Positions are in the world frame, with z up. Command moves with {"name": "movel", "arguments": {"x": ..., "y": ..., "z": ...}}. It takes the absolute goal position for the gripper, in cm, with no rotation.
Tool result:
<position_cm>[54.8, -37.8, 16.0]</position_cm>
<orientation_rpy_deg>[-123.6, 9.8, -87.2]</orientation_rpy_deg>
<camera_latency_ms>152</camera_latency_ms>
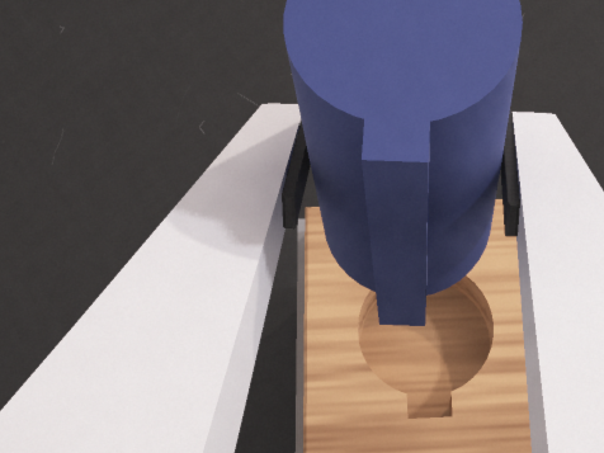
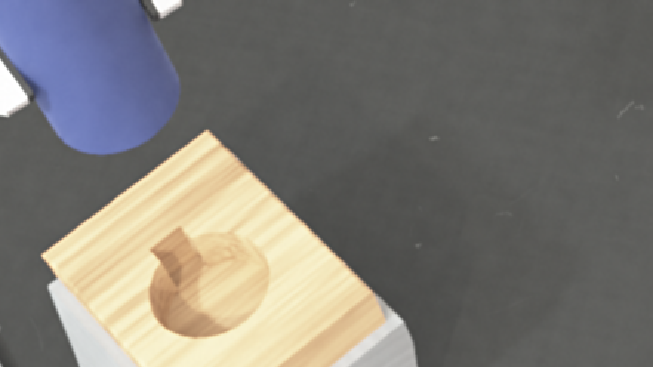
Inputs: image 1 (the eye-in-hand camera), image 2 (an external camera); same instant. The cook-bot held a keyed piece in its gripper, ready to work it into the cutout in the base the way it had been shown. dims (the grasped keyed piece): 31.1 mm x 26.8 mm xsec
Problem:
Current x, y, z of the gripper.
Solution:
[54.8, -37.8, 16.0]

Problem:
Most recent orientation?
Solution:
[-123.6, 9.8, -87.2]
